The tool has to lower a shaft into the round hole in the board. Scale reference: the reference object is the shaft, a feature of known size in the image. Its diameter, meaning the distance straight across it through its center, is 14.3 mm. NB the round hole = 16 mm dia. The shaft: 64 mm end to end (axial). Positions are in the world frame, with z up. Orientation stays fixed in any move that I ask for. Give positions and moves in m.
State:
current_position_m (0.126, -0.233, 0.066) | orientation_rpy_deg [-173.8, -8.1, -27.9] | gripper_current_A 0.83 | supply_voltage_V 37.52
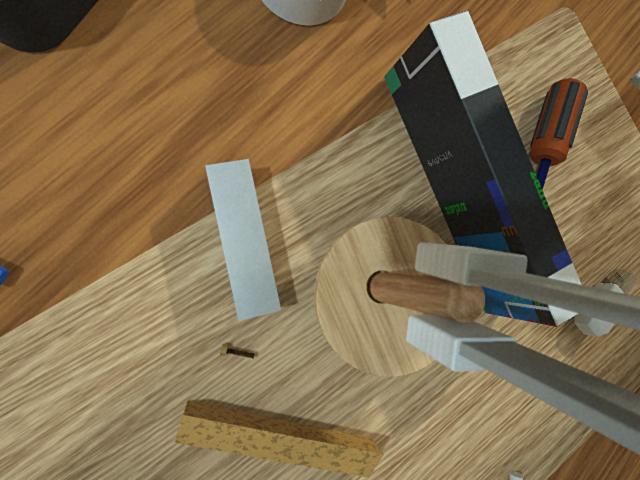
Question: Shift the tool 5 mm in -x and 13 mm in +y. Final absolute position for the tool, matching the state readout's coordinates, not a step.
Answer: (0.121, -0.220, 0.066)
